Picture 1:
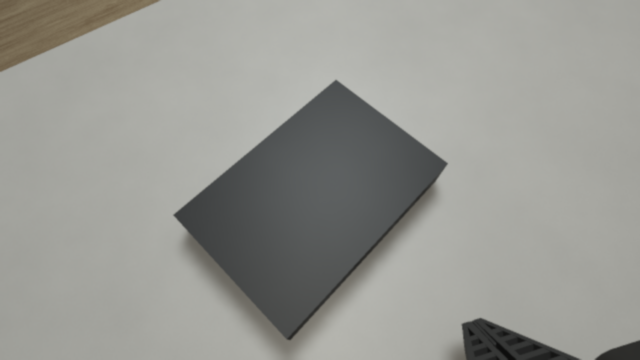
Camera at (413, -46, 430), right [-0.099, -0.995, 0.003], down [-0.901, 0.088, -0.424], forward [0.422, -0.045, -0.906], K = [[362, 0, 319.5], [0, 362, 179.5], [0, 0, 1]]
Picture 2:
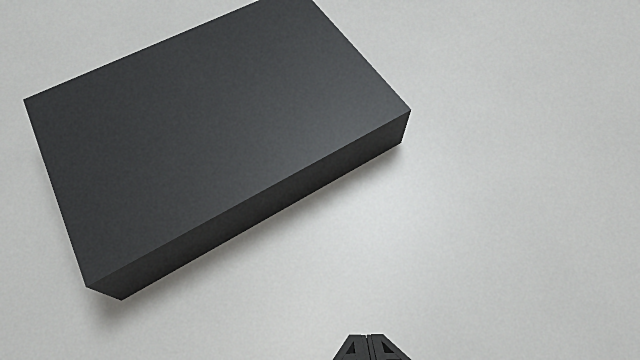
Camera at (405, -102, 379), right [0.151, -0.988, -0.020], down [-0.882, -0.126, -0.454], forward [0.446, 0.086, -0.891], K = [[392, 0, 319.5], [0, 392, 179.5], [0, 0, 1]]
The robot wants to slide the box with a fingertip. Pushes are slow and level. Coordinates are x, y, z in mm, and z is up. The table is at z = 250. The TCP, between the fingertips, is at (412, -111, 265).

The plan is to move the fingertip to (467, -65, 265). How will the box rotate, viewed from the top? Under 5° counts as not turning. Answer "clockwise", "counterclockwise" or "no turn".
no turn

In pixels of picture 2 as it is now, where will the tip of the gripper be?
(247, 157)

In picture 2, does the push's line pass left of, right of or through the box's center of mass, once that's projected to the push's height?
Through it

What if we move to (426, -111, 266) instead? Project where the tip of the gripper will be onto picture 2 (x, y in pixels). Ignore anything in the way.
(371, 304)

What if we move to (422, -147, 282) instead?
(533, 335)
